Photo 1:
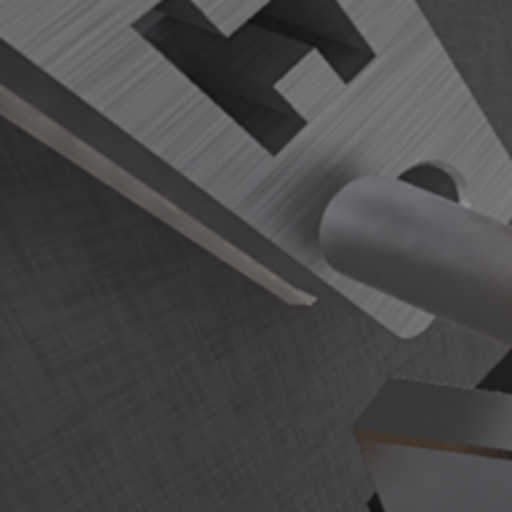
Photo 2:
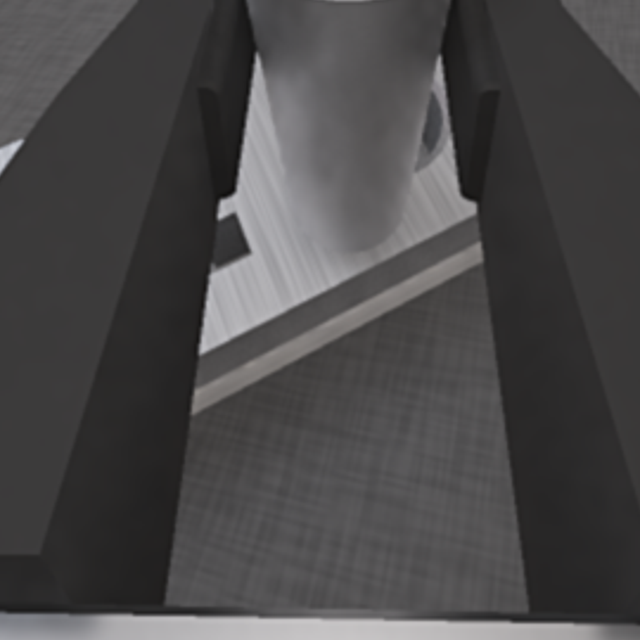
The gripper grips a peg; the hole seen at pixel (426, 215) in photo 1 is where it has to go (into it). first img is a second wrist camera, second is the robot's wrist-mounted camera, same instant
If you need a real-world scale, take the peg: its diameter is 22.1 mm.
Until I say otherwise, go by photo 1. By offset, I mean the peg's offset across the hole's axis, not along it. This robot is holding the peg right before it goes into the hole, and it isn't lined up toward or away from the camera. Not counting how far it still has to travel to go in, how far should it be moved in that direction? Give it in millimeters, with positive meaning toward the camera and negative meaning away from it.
-17.8 mm
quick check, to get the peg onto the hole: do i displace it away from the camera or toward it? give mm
away from the camera, 17.8 mm
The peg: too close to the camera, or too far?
Too close
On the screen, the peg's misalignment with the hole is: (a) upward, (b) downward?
(b) downward
